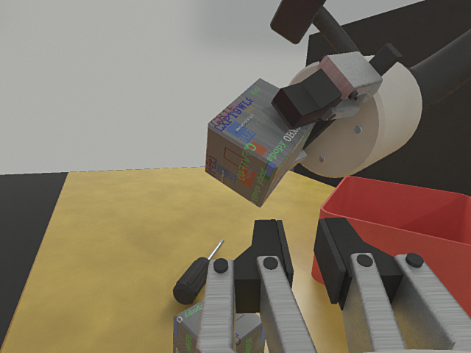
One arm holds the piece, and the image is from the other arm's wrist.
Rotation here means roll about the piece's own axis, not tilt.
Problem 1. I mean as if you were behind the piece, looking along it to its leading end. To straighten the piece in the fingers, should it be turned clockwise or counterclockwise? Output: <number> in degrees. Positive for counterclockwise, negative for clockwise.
+14.5
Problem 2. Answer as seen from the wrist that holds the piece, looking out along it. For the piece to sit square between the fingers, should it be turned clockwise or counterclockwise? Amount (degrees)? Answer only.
counterclockwise, 14.5°
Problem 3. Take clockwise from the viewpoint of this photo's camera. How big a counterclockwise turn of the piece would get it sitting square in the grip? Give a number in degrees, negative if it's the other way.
-14.5
